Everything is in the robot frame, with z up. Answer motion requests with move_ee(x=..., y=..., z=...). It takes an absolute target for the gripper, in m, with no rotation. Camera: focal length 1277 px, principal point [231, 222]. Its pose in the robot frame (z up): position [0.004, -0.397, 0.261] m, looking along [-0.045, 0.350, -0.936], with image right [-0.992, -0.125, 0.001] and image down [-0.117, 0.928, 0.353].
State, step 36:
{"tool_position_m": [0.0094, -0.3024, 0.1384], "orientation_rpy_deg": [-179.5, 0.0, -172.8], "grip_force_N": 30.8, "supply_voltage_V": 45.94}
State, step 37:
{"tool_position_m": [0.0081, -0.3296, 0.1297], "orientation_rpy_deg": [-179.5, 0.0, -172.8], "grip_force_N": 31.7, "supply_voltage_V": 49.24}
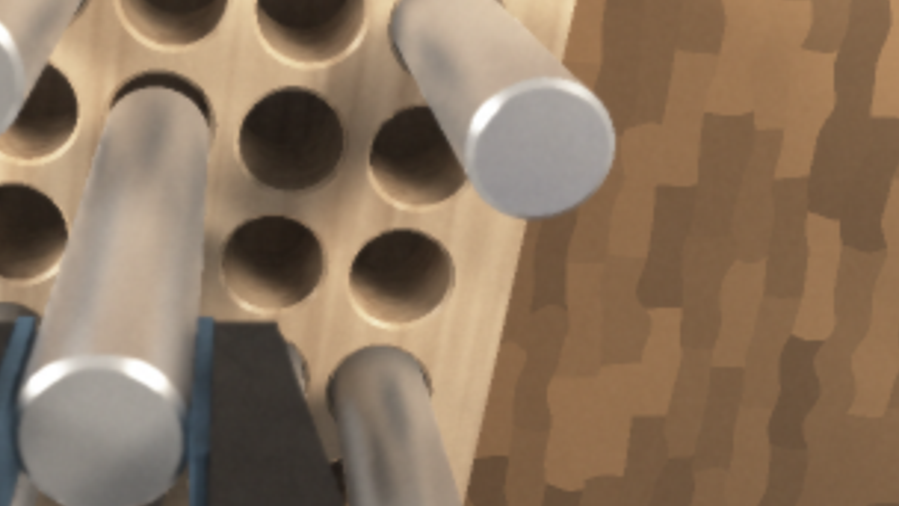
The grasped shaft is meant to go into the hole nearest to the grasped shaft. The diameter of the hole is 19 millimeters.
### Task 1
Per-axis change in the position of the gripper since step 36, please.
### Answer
[-0.0013, -0.0272, -0.0087]

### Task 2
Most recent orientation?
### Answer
[-179.5, 0.0, -172.8]

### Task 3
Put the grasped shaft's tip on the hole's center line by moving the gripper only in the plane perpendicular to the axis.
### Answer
move_ee(x=0.0081, y=-0.3293, z=0.1297)
